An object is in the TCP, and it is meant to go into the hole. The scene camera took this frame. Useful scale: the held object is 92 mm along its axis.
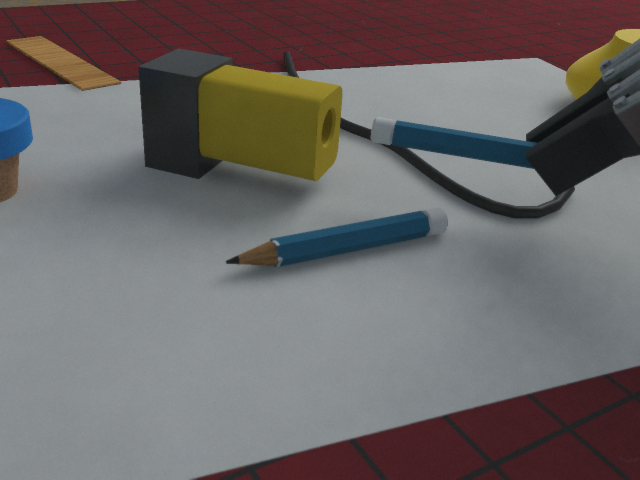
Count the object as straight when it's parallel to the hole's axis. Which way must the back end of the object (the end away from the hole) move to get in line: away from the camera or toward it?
Toward it

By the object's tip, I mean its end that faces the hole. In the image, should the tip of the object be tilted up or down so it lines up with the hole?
up

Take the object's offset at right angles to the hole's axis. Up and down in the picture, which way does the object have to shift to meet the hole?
Down

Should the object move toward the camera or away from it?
toward

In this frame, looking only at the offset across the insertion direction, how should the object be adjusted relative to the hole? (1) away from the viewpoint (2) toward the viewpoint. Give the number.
2

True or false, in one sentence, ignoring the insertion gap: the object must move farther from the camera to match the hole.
False, it must not move farther from the camera.
